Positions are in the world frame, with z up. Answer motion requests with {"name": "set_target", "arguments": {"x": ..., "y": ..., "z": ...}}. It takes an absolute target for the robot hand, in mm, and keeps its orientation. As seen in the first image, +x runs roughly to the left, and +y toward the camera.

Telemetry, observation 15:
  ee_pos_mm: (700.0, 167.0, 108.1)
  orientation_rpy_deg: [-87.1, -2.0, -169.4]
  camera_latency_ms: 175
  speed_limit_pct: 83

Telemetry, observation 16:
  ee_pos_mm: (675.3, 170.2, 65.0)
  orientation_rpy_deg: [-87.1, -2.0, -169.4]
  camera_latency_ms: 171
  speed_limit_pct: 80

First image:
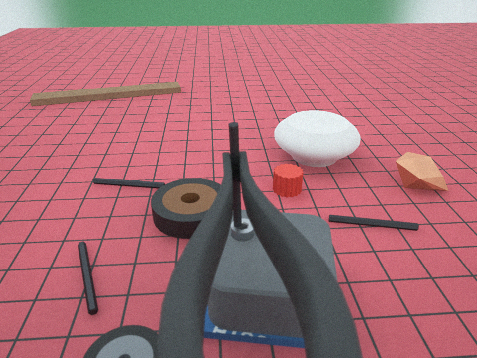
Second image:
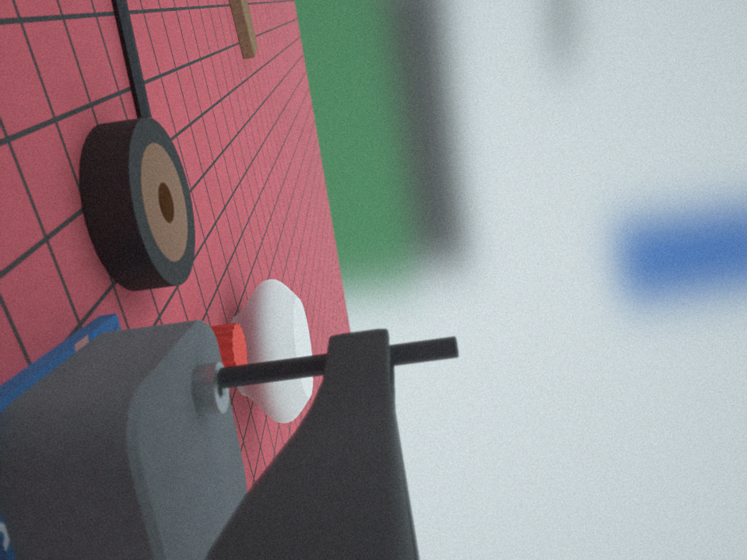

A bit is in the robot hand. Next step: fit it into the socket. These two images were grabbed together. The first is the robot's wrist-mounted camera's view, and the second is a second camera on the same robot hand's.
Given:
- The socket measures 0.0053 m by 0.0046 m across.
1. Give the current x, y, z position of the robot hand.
(675.3, 170.2, 65.0)

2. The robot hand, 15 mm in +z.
{"name": "set_target", "arguments": {"x": 675.3, "y": 170.2, "z": 80.0}}

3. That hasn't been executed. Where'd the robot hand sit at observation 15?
(700.0, 167.0, 108.1)
